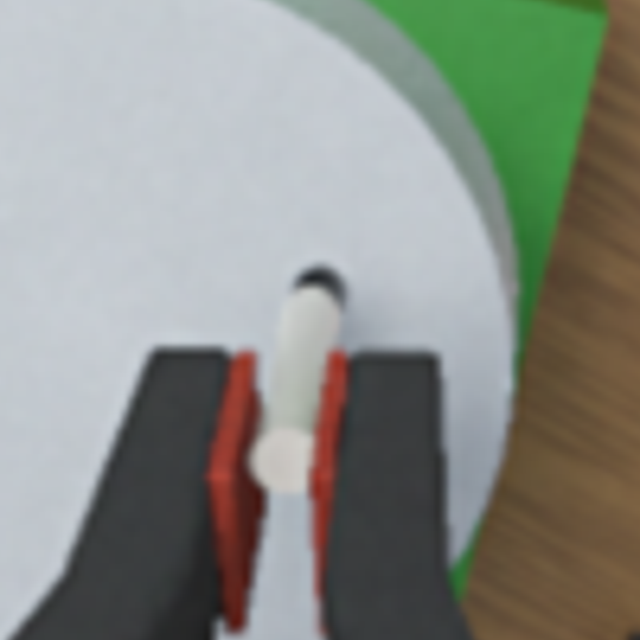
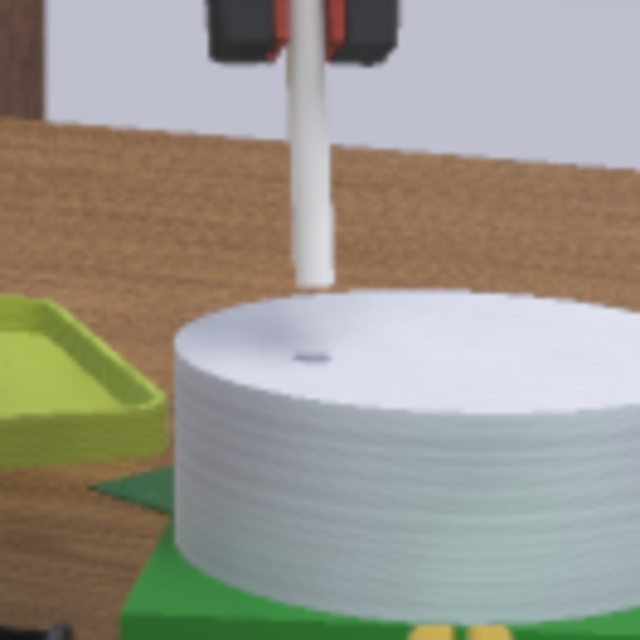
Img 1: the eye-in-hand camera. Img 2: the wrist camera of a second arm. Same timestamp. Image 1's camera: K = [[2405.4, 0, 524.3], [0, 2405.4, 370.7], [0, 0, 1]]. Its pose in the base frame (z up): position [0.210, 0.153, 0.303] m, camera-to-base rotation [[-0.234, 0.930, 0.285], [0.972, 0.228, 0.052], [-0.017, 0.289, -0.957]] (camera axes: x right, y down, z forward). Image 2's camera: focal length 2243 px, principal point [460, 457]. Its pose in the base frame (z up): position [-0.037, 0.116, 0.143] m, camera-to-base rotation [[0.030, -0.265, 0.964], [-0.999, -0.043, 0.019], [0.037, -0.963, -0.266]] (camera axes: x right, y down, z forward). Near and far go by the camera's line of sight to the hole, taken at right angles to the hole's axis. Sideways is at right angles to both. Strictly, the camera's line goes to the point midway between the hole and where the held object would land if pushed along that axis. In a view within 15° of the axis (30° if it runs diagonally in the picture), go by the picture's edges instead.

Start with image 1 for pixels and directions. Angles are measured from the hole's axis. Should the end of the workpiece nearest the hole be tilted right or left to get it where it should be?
right
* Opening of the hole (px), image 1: [320, 293]
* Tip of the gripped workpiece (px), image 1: [311, 315]
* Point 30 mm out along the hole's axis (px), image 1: [286, 381]
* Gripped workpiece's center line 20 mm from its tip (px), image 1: [301, 376]
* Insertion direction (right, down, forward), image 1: [0.02, -0.29, 0.96]
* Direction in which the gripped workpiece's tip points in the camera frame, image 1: [-0.04, -0.29, 0.96]
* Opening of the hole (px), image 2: [314, 358]
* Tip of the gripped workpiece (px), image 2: [314, 283]
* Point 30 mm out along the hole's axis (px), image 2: [318, 150]
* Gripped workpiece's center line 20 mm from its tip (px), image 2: [309, 143]
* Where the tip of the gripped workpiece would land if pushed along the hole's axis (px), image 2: [313, 359]
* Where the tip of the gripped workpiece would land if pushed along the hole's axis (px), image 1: [322, 286]

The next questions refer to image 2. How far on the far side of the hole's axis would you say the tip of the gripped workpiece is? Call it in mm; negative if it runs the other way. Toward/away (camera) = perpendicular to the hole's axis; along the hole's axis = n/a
-0.8

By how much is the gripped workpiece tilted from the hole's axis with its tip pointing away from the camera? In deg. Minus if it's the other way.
0
